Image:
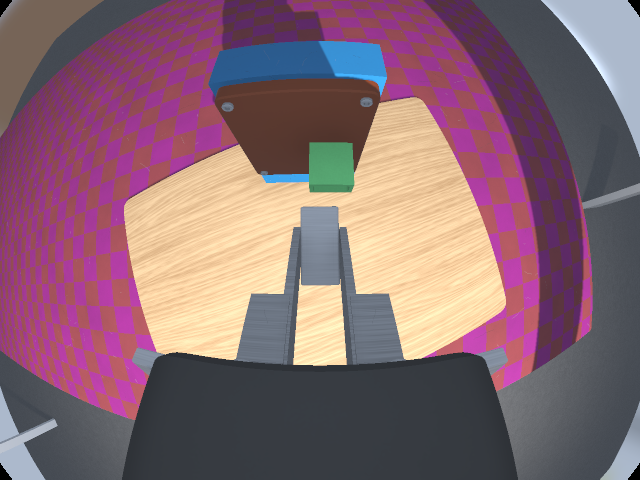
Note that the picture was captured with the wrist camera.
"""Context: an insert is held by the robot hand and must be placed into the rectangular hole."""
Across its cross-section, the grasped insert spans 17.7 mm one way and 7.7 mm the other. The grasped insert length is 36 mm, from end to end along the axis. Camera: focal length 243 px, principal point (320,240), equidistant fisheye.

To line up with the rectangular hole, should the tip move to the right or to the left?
Right

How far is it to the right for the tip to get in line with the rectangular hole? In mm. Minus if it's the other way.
5.8
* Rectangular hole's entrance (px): (331,188)
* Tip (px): (319,208)
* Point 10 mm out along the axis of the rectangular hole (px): (331,208)
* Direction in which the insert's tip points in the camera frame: [-0.02, -0.99, 0.10]
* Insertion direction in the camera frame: [0.00, -0.99, 0.12]
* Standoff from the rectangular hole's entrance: 10.7 mm
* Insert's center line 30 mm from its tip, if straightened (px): (319,271)
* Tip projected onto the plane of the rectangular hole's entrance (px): (319,186)
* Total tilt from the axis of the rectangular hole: 1°
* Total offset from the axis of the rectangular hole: 6.4 mm
